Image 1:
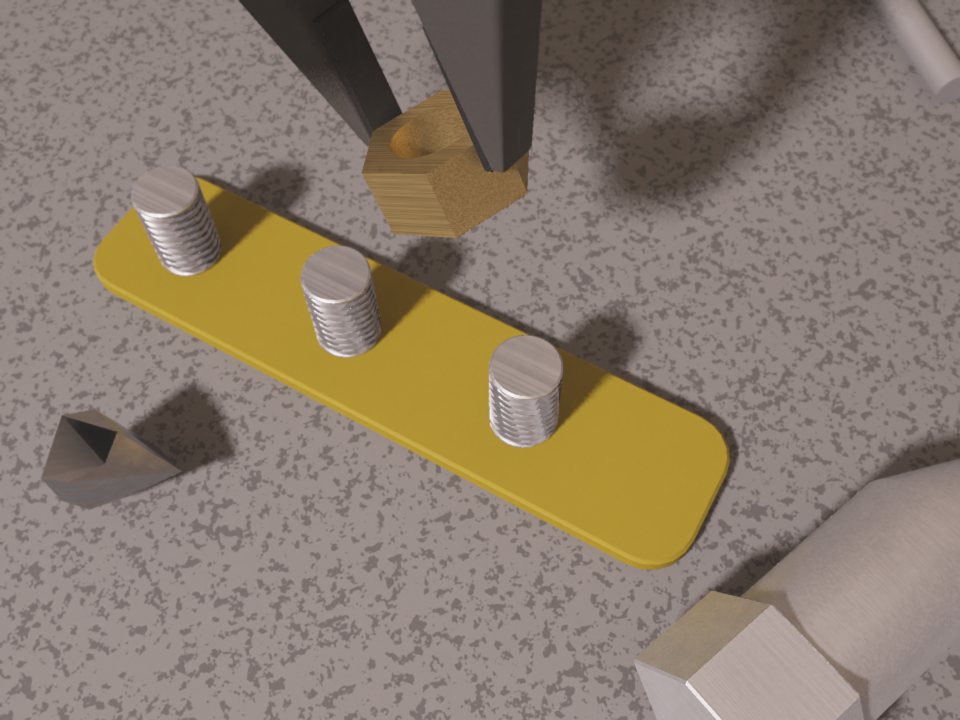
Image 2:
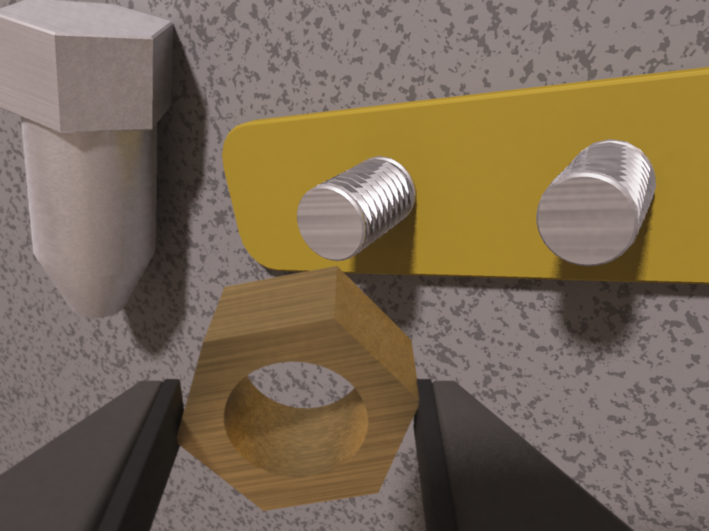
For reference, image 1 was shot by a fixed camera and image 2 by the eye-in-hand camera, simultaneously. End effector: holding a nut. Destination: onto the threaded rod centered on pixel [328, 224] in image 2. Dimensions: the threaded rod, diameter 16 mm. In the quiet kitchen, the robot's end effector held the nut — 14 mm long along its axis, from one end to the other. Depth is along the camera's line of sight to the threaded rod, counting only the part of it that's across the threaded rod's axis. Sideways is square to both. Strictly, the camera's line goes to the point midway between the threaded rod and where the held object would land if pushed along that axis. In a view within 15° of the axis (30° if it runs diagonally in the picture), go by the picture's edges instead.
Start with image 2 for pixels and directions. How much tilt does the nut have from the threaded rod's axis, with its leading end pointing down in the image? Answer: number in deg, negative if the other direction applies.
-19.5

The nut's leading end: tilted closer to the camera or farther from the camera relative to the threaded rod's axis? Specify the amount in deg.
21.5 degrees farther

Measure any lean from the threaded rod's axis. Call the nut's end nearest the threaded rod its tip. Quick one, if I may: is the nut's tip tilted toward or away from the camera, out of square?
Away

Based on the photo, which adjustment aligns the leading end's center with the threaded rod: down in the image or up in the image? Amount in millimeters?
14.9 mm up

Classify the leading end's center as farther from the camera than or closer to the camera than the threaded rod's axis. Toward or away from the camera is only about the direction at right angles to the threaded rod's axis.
closer

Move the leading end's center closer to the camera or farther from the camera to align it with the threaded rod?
farther
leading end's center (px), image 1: (462, 193)
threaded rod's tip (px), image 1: (526, 365)
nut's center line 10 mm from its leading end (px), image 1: (441, 147)
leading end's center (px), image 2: (304, 357)
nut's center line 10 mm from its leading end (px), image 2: (298, 403)
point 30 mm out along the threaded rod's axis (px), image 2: (231, 284)
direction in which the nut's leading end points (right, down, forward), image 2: [0.00, -0.43, 0.90]
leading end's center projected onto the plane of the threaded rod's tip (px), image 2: (418, 257)
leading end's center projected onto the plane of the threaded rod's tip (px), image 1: (467, 306)

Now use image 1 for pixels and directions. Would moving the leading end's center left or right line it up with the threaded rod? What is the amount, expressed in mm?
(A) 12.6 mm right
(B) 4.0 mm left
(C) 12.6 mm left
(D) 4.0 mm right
A

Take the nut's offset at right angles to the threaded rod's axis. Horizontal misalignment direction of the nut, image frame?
left
